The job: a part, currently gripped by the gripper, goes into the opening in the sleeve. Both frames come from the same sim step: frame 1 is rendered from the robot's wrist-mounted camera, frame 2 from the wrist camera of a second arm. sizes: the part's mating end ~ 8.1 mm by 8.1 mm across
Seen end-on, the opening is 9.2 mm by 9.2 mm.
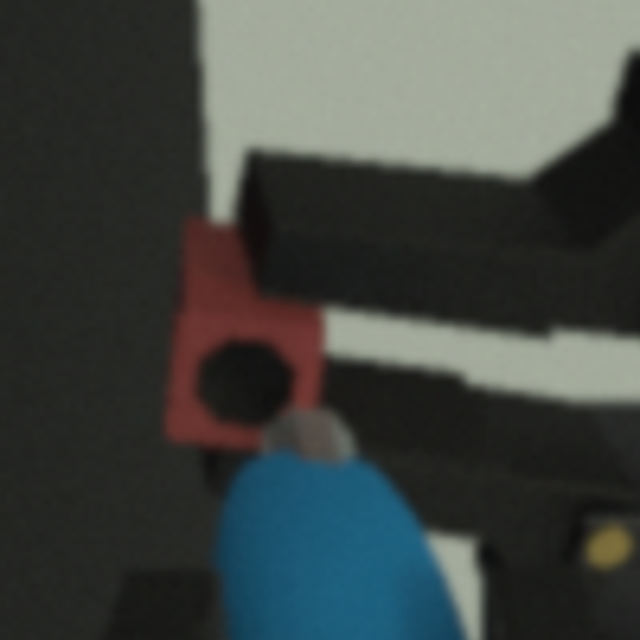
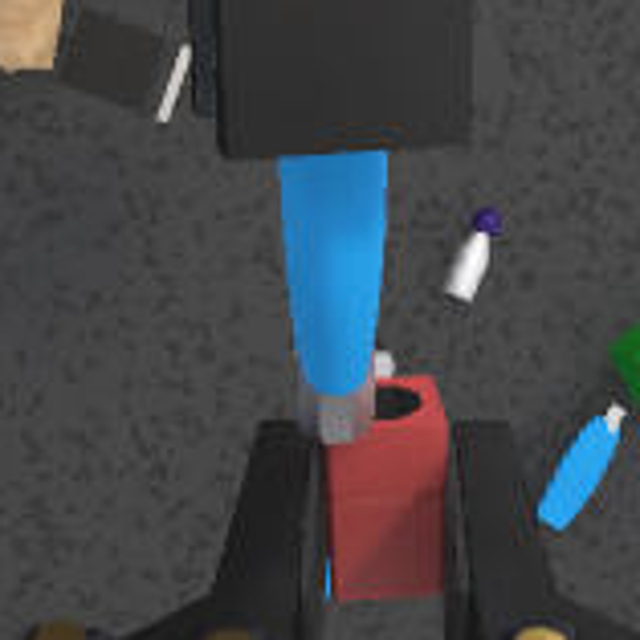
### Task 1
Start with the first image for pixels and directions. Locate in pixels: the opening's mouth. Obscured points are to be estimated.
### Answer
[245, 383]
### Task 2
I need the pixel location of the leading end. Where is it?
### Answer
[304, 445]
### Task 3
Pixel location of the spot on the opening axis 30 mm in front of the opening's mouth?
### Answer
[248, 562]
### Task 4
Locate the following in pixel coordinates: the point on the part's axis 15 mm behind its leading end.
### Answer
[321, 529]
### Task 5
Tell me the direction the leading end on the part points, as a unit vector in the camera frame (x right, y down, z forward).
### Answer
[-0.14, -0.36, 0.92]
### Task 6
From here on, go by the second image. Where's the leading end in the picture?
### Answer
[336, 425]
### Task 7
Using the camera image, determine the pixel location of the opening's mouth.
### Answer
[381, 401]
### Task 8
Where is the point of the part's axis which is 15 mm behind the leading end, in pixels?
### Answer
[334, 300]
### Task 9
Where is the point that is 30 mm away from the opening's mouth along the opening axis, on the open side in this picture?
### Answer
[378, 146]
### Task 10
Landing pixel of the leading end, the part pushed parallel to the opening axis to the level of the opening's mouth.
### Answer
[336, 428]
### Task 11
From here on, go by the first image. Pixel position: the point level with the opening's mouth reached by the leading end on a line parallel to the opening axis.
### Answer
[303, 442]
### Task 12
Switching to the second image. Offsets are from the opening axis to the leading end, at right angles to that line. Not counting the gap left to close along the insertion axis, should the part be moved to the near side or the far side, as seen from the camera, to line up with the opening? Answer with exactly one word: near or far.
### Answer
far
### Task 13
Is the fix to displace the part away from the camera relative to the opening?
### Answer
Yes
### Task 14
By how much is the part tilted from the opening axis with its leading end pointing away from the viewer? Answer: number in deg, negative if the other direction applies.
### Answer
+3
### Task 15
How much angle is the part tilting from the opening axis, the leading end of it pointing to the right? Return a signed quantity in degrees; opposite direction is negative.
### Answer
-1
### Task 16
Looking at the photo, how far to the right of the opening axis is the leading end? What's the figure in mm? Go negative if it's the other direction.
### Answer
-5.1
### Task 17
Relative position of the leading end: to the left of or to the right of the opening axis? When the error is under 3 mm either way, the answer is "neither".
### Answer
Left
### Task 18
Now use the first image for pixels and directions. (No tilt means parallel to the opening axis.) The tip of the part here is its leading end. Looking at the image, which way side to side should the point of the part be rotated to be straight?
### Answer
Right
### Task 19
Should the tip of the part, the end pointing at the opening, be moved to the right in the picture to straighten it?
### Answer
Yes
